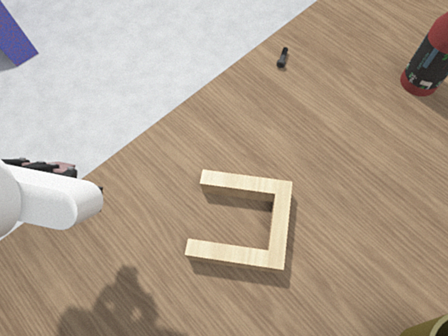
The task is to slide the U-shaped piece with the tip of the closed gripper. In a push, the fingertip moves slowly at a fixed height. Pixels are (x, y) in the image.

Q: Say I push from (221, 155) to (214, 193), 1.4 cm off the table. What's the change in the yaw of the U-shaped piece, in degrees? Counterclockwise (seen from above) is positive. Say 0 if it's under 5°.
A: 20
